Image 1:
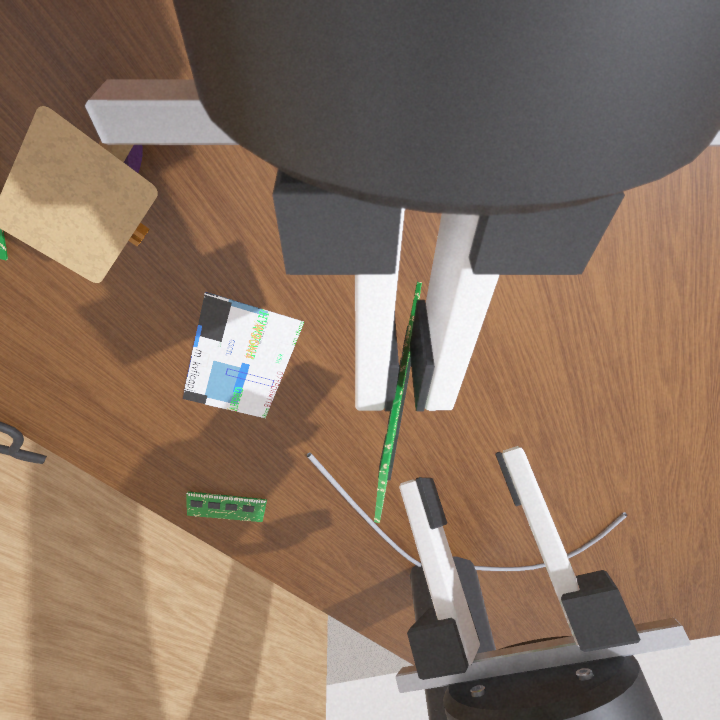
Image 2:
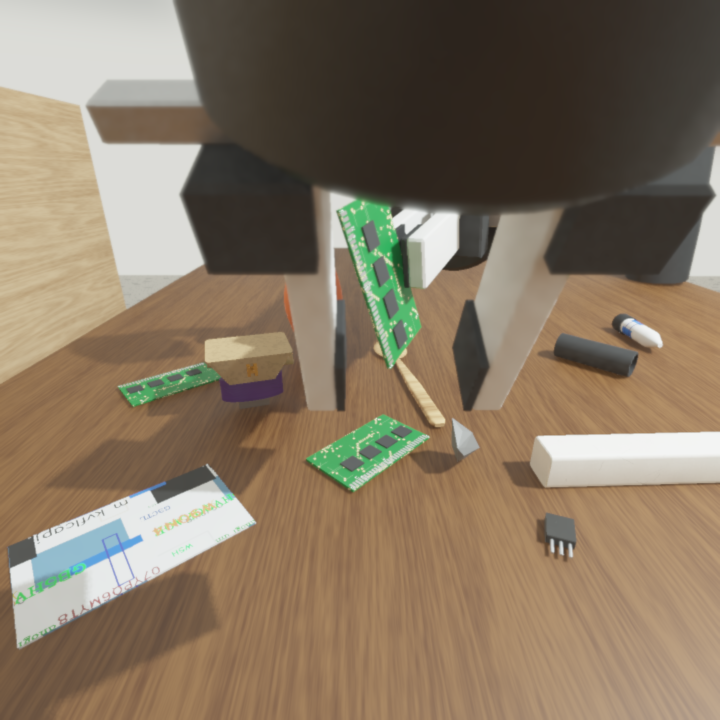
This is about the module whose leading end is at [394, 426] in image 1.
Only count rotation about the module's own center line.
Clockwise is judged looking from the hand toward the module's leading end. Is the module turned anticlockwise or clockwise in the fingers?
Clockwise

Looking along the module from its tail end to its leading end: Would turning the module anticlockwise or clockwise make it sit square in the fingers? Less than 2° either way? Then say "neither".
Anticlockwise

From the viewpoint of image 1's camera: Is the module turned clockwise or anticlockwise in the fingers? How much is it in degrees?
Clockwise, 12.6°
